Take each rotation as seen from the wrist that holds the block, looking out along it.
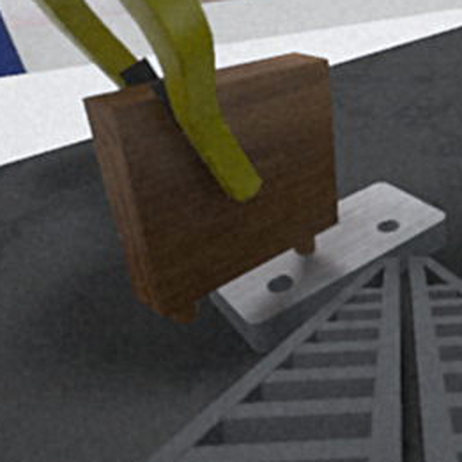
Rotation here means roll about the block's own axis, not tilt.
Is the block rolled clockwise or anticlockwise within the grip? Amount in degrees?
anticlockwise, 5 degrees

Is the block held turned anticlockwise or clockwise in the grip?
anticlockwise

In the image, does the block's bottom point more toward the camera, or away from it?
away
